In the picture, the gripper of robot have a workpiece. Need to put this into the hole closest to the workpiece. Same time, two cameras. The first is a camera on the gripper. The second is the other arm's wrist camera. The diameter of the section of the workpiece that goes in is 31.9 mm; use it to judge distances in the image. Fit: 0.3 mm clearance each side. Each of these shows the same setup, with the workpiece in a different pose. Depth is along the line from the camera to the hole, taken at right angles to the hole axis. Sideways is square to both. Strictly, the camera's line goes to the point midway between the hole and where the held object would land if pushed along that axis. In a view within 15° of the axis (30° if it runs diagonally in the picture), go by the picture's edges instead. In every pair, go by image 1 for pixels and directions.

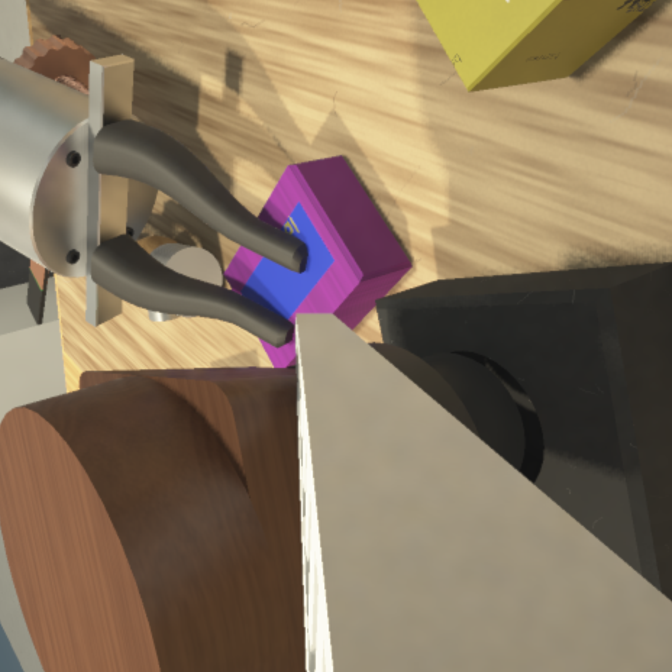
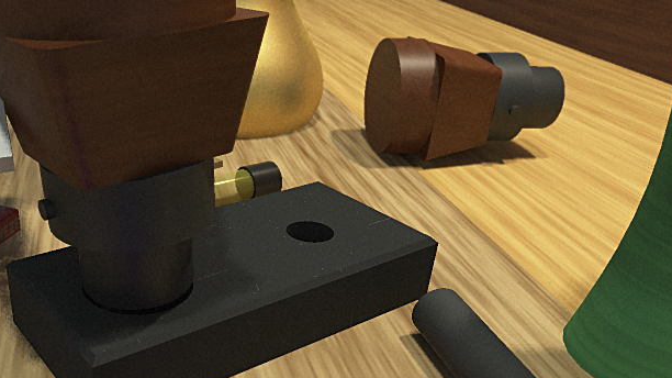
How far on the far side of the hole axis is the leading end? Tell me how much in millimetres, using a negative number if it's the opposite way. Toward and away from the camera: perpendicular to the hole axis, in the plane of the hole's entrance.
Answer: 1.7

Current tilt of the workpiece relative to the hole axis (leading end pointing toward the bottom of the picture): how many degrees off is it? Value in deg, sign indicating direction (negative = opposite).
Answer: 1

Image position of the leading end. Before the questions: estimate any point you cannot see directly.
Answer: [462, 423]

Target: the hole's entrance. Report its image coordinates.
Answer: [477, 424]

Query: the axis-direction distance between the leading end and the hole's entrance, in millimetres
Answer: 2.1 mm

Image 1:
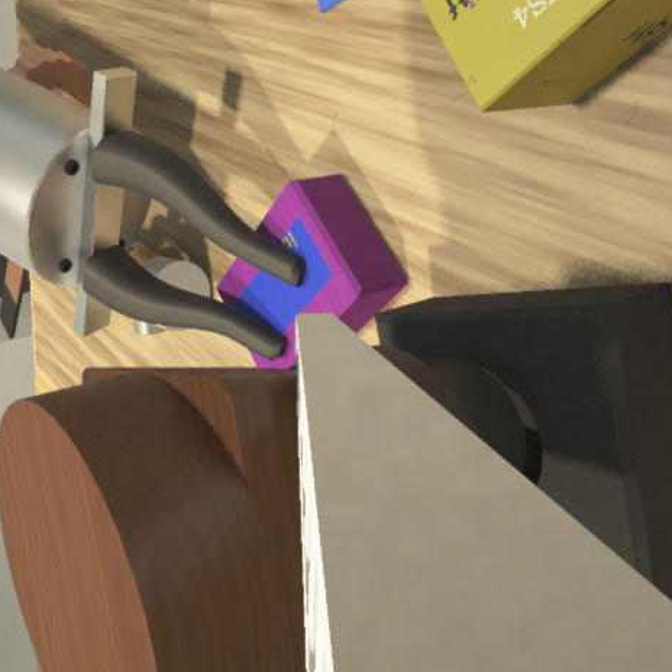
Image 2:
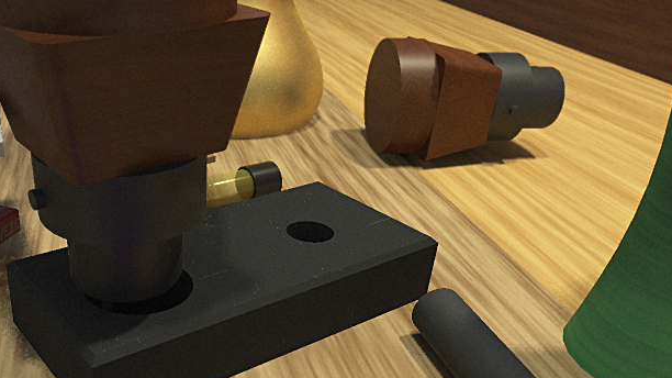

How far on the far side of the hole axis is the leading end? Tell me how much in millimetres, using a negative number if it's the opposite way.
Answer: -2.0

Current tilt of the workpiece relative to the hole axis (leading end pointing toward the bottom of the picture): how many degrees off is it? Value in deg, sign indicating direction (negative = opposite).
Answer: 1

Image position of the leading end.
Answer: [463, 429]

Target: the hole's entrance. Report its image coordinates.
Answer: [475, 436]

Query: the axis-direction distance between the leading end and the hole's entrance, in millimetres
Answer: 4.3 mm

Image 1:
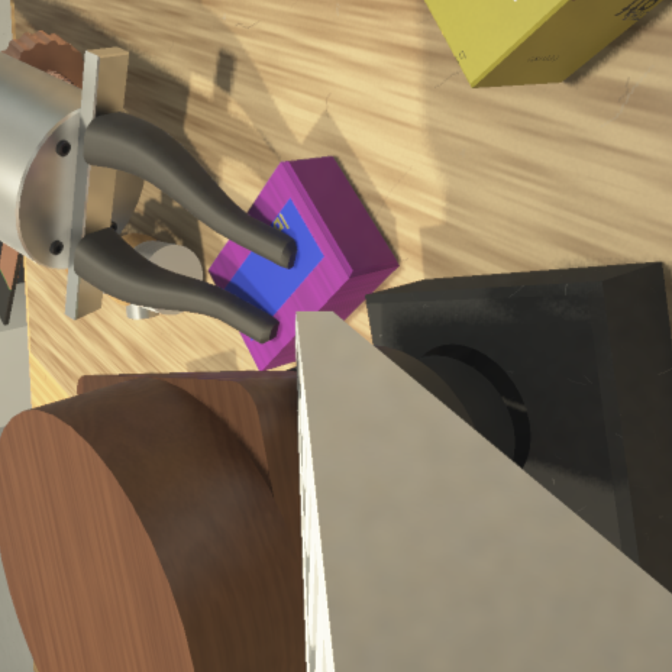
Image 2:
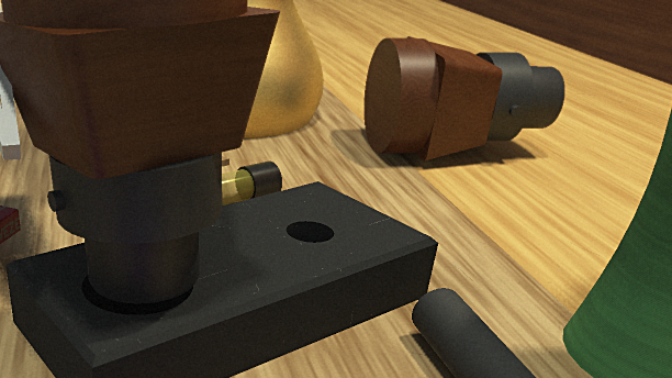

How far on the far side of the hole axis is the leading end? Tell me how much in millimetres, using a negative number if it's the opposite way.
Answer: 2.1

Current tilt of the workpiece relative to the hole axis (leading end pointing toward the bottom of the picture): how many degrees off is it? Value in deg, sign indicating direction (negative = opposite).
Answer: -1

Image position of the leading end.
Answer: [450, 425]

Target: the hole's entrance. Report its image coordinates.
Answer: [464, 417]

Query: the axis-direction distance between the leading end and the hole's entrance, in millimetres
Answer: 2.6 mm

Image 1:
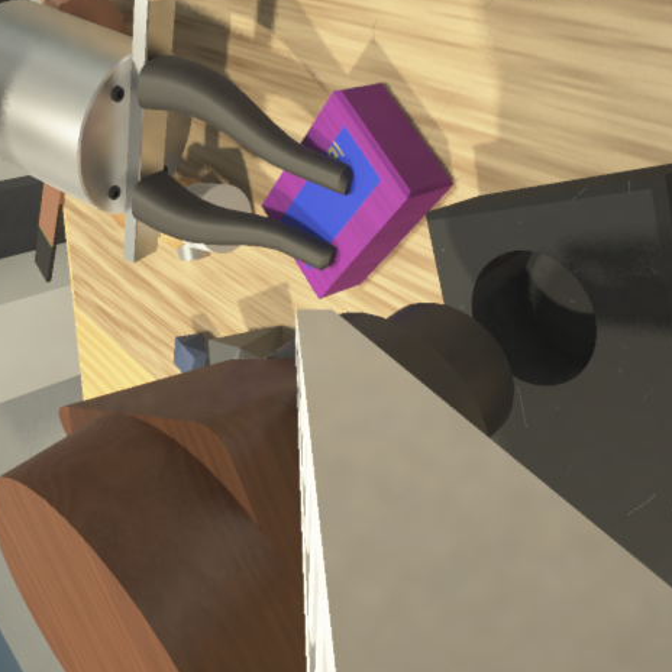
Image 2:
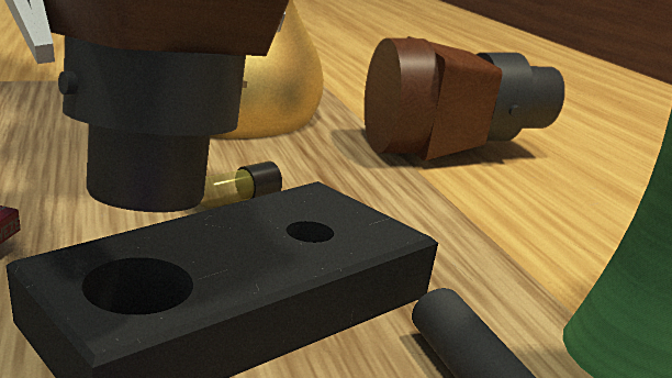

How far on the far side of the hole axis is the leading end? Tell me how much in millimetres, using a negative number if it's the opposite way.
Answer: 1.7

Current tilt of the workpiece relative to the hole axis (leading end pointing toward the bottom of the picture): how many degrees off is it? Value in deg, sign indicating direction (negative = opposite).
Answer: -9

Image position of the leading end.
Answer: [447, 367]

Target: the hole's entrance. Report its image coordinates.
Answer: [529, 319]

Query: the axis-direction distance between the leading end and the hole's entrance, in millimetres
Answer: 28.0 mm

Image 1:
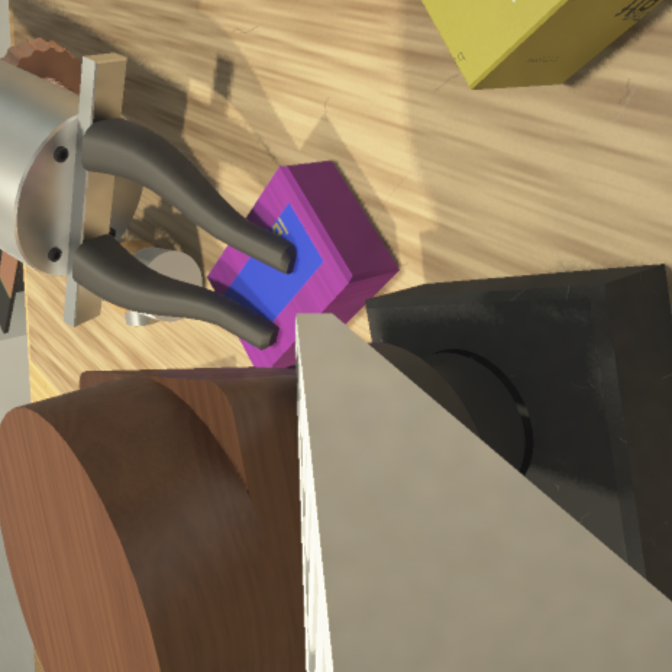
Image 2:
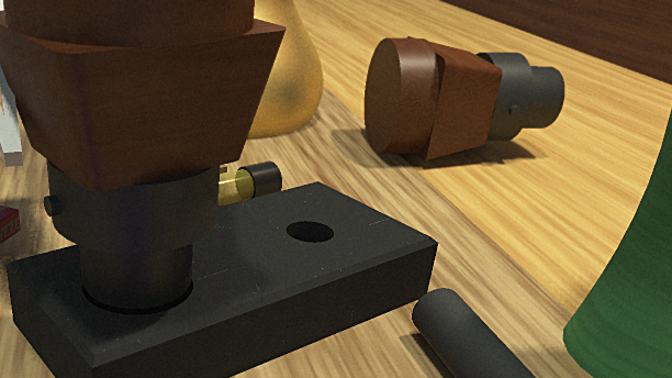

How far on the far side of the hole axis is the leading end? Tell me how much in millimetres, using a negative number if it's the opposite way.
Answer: -0.1

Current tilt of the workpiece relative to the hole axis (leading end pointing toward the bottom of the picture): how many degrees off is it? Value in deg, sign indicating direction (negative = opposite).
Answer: 0

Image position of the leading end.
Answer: [462, 423]

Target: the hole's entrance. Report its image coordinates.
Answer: [465, 422]

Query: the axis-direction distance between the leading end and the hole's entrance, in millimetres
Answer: 1.3 mm
